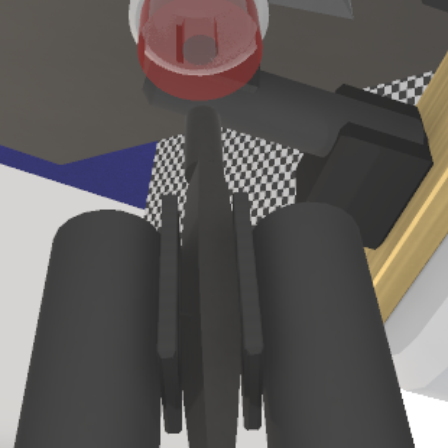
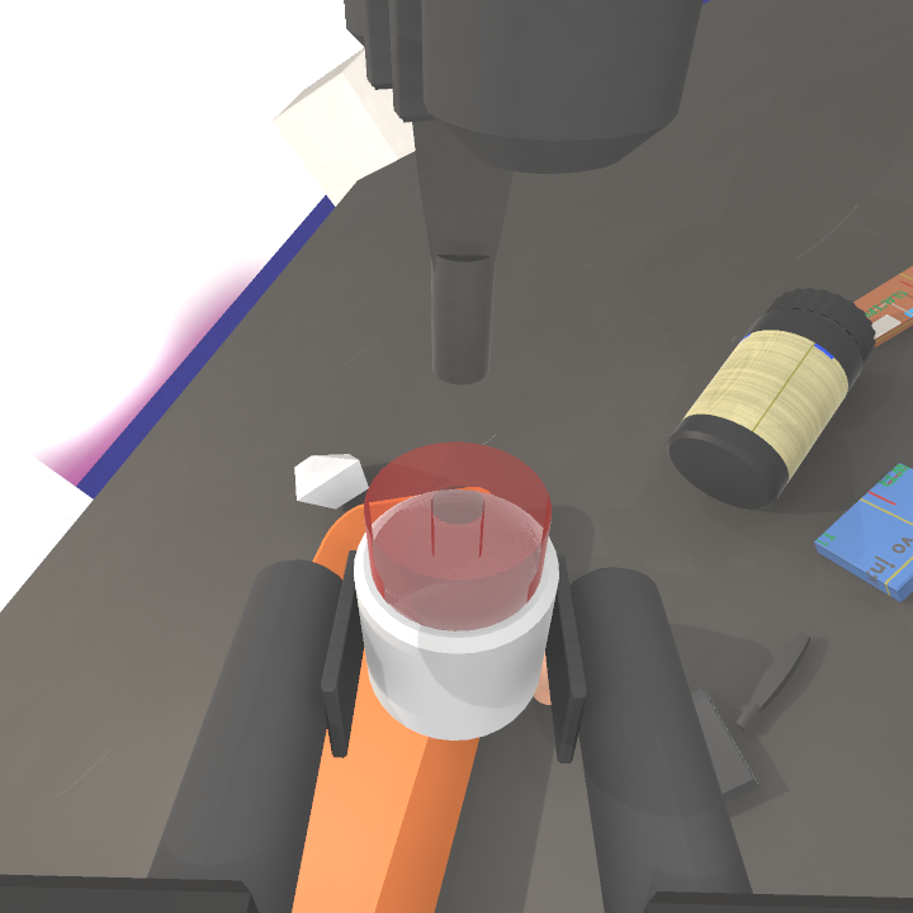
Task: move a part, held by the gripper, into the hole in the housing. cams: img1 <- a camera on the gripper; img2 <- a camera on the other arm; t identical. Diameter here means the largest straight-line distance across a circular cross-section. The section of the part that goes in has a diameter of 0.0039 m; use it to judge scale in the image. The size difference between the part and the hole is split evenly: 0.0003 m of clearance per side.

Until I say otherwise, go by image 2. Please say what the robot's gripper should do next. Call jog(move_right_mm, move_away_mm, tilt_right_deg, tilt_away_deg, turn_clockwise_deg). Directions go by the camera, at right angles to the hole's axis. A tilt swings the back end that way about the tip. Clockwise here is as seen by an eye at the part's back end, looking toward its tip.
jog(0.0, 0.0, 0, 0, 0)
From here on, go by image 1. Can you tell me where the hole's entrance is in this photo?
(200, 50)
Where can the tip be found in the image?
(202, 119)
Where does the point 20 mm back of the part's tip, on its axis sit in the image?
(207, 264)
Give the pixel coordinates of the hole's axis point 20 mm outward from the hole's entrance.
(203, 160)
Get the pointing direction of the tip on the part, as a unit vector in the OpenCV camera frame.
[-0.04, -0.57, 0.82]
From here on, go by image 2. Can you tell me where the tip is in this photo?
(460, 369)
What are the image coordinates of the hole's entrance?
(457, 503)
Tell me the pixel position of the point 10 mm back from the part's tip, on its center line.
(464, 227)
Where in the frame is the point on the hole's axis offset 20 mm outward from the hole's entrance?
(462, 280)
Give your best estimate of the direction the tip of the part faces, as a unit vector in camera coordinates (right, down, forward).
[-0.01, 0.74, 0.67]
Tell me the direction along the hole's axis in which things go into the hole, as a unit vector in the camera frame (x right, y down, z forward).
[-0.01, 0.74, 0.67]
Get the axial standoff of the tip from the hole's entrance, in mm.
13 mm
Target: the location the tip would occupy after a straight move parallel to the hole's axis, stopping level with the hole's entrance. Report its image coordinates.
(457, 503)
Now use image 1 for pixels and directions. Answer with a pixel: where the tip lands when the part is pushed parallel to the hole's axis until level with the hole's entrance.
(200, 50)
